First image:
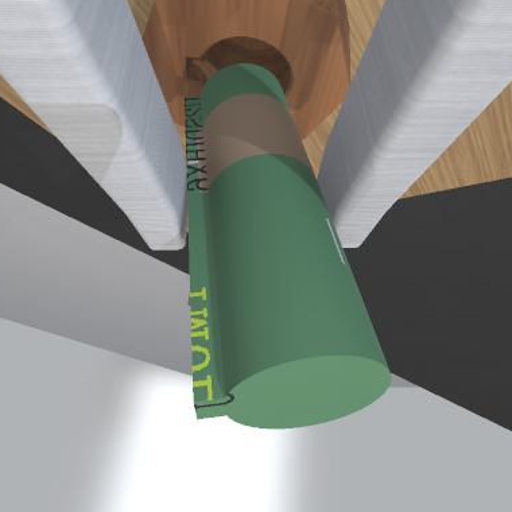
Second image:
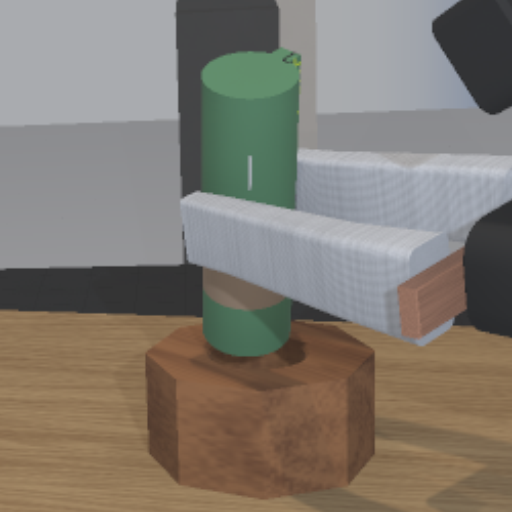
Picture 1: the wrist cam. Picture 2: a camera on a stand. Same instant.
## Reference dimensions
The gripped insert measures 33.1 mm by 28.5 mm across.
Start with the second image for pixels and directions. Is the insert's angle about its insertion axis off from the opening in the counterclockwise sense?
Yes.
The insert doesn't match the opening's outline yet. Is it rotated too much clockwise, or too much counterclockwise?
It's rotated too much counterclockwise.
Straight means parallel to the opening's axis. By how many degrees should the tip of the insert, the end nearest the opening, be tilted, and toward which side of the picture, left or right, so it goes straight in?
1.7° to the right
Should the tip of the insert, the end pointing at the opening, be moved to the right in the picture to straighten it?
Yes
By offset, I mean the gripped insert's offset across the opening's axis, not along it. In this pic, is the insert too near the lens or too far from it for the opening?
Too far
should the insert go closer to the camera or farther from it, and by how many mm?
closer to the camera, 3 mm
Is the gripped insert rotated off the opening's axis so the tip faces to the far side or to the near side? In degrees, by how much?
far side, 20.0°
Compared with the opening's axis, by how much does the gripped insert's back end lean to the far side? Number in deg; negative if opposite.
-20.0
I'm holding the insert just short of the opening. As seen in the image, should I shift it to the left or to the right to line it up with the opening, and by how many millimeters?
To the right, 4 mm
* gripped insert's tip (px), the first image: (241, 103)
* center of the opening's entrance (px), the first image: (244, 78)
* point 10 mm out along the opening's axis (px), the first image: (240, 99)
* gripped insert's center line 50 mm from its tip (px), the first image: (264, 206)
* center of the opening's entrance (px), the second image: (257, 352)
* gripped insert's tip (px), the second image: (246, 329)
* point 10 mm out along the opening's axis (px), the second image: (257, 323)
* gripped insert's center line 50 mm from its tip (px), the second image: (248, 203)
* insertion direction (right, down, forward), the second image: [0.07, 0.97, 0.24]
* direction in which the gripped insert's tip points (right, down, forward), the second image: [0.10, 0.82, 0.56]
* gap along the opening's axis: 7 mm
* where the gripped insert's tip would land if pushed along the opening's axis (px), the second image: (246, 349)
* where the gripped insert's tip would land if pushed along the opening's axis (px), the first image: (244, 88)
